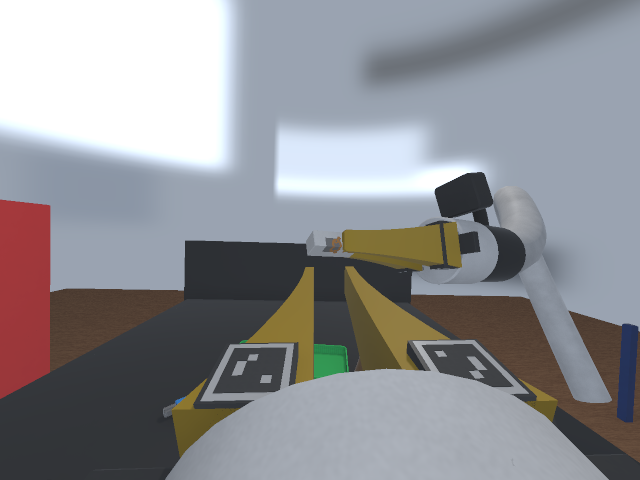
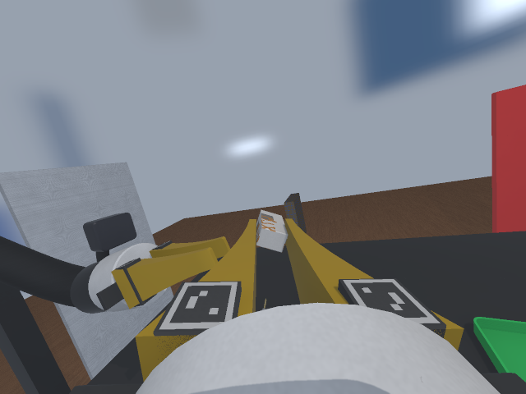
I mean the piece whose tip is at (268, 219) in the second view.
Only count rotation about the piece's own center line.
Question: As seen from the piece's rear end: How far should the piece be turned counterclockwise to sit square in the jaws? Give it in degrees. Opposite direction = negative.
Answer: +17
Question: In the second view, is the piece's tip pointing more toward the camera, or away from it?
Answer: away
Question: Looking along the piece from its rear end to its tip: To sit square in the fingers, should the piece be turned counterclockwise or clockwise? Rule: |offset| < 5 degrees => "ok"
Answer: counterclockwise
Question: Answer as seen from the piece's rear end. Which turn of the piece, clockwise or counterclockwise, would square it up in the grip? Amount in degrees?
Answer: 17 degrees counterclockwise
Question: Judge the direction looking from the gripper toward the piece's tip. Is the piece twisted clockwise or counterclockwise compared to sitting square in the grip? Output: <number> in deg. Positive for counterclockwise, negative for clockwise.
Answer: -17
